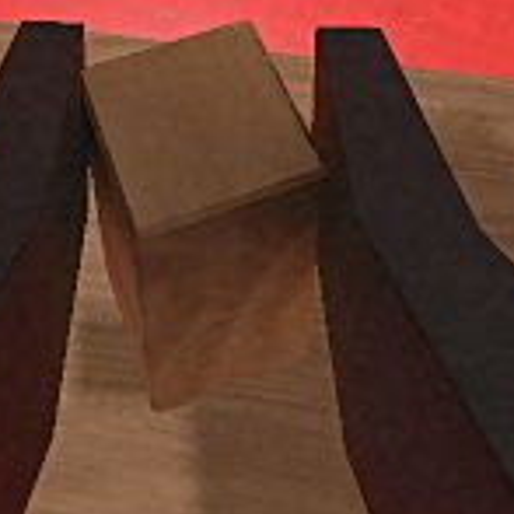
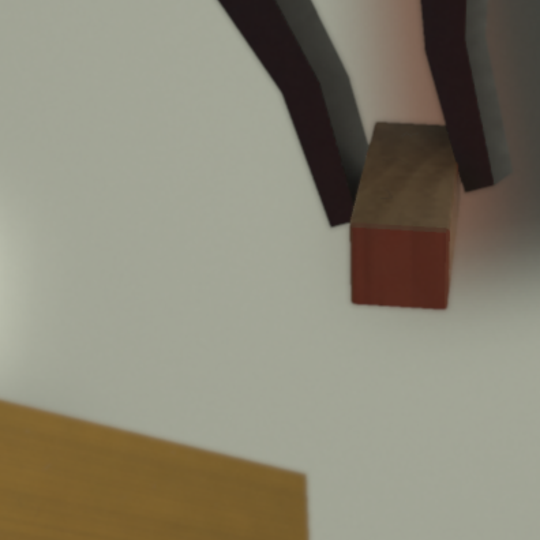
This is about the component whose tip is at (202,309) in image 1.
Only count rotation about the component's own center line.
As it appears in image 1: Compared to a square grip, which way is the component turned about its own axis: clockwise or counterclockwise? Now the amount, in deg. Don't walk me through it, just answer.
Counterclockwise, 21 degrees
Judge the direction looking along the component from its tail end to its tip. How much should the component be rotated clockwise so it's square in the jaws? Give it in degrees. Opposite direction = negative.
21
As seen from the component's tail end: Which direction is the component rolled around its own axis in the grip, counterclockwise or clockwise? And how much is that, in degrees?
Counterclockwise, 21 degrees
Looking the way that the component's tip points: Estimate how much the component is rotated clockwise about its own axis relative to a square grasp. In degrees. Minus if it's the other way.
-21
